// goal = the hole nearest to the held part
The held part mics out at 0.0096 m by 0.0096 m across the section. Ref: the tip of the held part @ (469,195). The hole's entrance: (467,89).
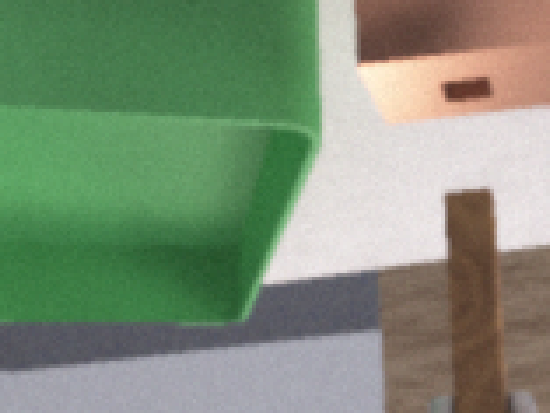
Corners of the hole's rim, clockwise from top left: (438,82), (489,76), (493,97), (446,102)
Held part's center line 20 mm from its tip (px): (475,294)
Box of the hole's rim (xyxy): [438, 76, 493, 102]
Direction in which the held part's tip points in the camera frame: [-0.05, -0.99, 0.12]
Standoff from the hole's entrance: 24.7 mm
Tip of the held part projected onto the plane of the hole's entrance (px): (463,77)
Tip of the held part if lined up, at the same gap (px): (473,204)
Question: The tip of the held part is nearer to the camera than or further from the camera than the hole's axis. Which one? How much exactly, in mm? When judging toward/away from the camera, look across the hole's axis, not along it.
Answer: 5.9 mm nearer
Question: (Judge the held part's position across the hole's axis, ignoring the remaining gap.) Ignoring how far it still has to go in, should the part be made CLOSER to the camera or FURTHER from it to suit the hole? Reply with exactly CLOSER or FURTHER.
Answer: FURTHER
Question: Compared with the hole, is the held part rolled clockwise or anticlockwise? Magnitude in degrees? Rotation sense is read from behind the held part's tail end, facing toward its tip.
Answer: Hard to tell from this view: somewhere between 18 degrees clockwise and 16 degrees anticlockwise. I'd look again from closer, or from another side.
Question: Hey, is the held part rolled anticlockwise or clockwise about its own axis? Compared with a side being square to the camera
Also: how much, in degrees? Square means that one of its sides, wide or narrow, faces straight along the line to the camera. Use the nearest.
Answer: Can't tell exactly from this view: somewhere between 12 degrees clockwise and 22 degrees anticlockwise. A closer look or another angle would help.
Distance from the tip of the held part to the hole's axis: 5.9 mm
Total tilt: 0 degrees
